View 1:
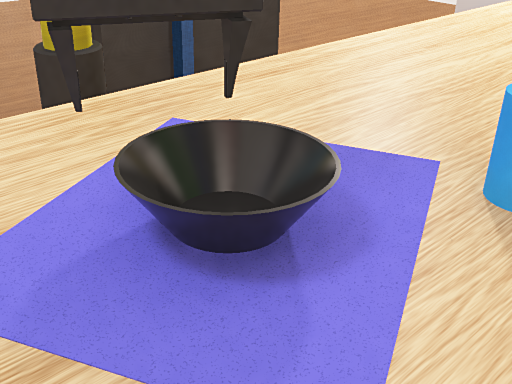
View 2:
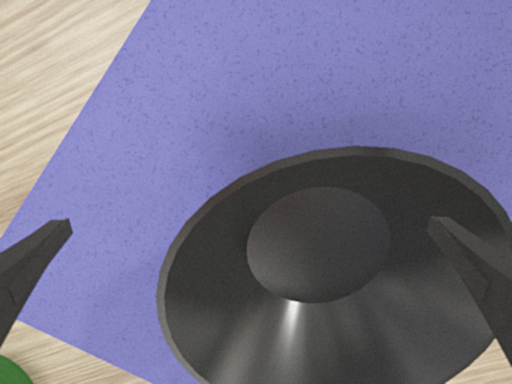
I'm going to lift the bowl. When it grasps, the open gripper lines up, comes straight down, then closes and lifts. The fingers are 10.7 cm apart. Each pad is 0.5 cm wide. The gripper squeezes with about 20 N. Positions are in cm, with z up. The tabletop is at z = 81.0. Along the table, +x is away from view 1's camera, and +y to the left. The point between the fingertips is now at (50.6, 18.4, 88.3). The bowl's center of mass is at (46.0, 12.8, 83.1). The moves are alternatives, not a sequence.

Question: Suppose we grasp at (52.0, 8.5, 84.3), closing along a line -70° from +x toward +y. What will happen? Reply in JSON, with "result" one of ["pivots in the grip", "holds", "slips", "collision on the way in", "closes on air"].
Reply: {"result": "pivots in the grip"}

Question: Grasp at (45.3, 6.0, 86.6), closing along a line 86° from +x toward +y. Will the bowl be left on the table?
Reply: Yes.
